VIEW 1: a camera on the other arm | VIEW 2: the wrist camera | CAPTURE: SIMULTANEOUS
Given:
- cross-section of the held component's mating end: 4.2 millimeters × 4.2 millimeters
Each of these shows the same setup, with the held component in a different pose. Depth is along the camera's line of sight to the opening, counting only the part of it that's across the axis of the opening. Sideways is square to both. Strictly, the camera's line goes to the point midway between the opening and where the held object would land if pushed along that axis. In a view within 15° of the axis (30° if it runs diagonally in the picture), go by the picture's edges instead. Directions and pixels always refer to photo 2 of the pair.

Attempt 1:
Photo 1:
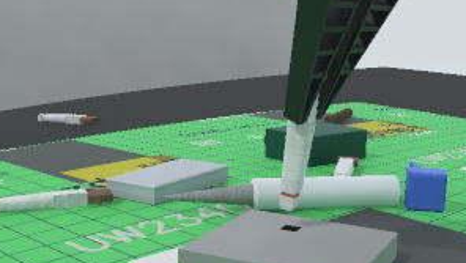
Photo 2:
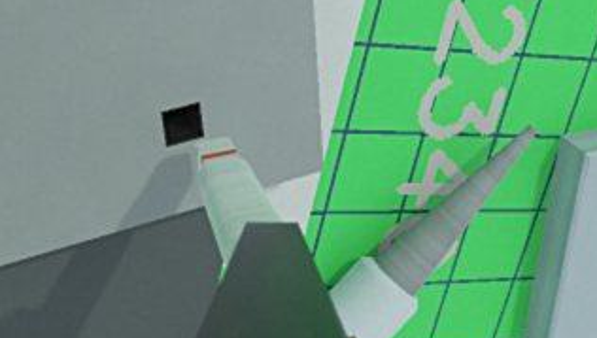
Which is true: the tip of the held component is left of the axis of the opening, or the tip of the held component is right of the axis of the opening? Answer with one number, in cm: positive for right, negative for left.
0.10
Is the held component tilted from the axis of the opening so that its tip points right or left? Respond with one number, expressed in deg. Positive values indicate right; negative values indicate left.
7
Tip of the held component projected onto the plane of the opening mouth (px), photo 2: (197, 130)
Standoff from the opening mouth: 0.53 cm

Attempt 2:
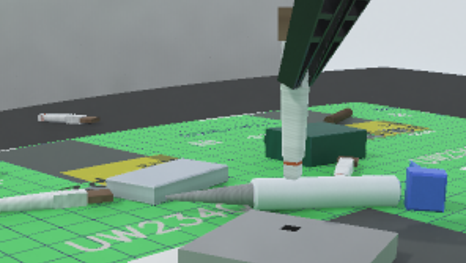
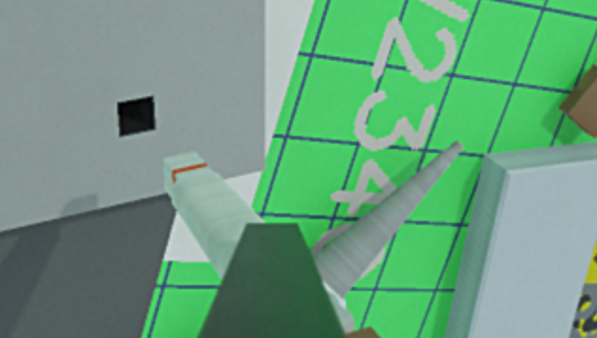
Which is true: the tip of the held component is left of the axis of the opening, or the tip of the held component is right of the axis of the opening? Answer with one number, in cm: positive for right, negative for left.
0.00
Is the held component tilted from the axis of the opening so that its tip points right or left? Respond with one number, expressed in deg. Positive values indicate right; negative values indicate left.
0
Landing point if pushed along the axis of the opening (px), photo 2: (136, 116)
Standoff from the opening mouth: 1.50 cm

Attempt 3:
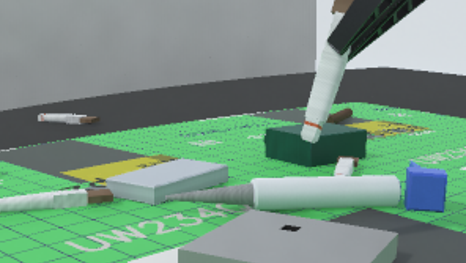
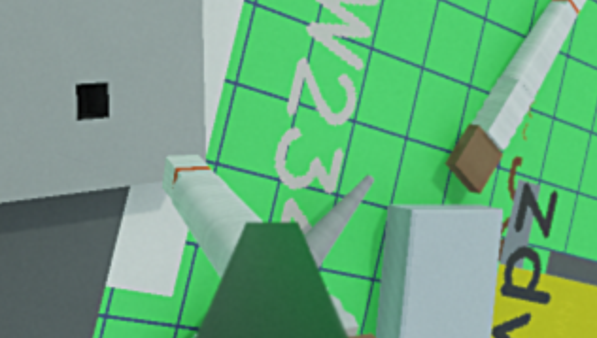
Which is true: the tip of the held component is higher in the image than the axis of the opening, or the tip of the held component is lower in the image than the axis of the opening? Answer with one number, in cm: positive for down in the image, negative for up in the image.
0.65
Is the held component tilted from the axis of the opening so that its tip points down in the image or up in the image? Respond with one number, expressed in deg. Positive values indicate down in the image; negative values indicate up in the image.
-21
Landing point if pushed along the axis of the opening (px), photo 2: (81, 145)
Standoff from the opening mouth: 2.53 cm

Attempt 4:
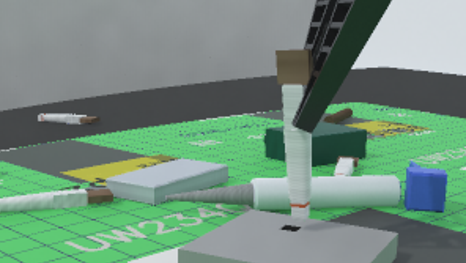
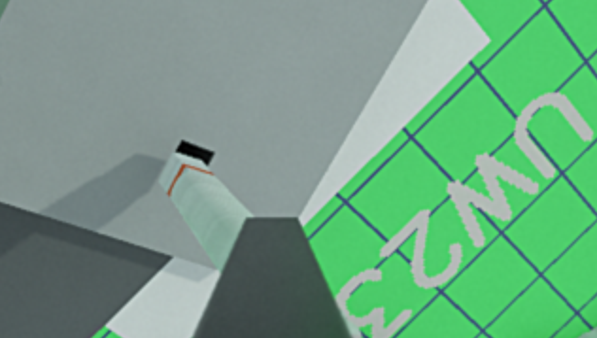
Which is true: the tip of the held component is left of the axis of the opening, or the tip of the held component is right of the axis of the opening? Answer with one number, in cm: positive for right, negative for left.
-0.16
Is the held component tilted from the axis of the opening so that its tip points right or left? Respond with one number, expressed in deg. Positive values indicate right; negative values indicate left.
-3
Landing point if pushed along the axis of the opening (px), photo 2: (169, 155)
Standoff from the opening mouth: 0.30 cm

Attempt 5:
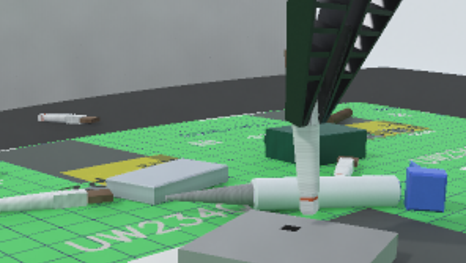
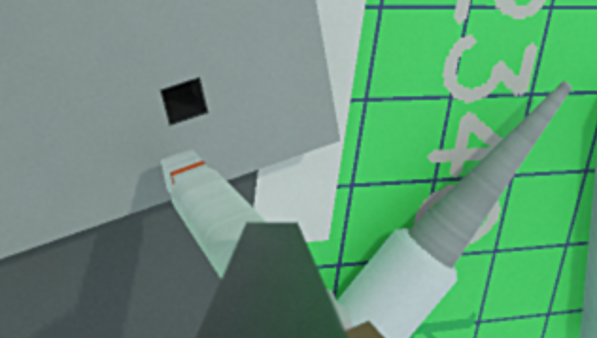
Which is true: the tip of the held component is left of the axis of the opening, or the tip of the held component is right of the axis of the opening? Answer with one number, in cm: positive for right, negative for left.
-0.50
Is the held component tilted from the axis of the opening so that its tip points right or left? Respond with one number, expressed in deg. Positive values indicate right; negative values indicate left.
-5
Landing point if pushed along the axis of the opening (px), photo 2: (169, 152)
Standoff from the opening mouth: 0.34 cm
